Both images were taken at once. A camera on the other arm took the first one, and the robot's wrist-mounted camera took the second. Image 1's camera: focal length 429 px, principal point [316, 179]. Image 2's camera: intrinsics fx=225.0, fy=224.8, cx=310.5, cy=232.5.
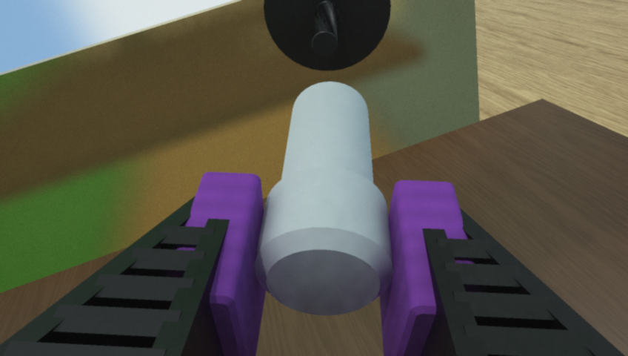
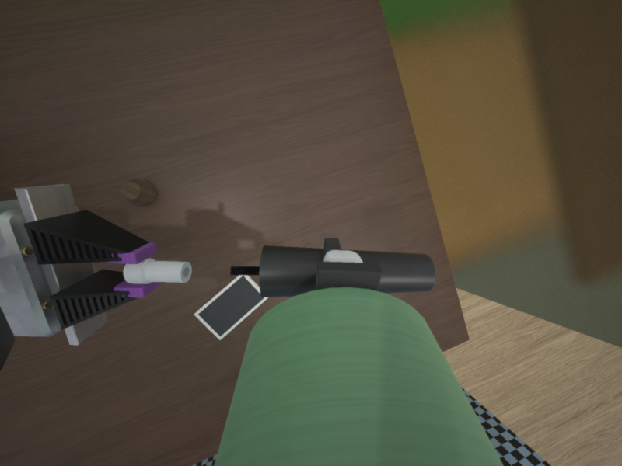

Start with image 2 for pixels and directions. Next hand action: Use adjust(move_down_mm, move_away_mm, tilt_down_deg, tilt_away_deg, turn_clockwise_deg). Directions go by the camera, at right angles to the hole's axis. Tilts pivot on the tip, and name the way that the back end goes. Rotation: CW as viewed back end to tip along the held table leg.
adjust(1.7, 0.6, 1, -2, 0)
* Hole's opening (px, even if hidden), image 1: [330, 115]
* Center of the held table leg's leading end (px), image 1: [324, 44]
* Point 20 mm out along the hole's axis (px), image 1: [332, 60]
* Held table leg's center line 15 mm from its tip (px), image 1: [326, 19]
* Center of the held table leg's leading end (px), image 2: [231, 270]
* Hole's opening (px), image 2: [186, 272]
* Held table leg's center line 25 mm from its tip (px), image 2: [271, 271]
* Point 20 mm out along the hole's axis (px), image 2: [218, 273]
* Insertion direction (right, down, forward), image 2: [-1.00, -0.03, -0.02]
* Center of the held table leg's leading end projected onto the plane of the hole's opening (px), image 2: [186, 269]
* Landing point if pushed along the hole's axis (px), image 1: [319, 116]
